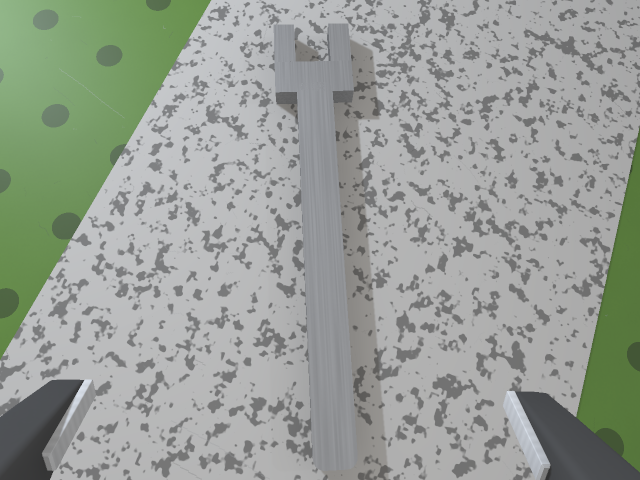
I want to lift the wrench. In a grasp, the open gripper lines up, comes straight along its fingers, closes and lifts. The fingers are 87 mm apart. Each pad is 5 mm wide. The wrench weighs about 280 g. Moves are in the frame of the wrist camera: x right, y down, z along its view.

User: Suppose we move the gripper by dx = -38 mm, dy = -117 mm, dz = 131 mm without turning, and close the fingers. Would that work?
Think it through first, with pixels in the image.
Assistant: Open fingertips: (140, 58) and (322, 66)
Their height above the table: 5 mm
Way in: a finger hits the wrench at (323, 73).
Answer: No.

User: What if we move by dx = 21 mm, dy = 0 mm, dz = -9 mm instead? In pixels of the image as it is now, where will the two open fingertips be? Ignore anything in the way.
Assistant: (183, 400) and (627, 411)
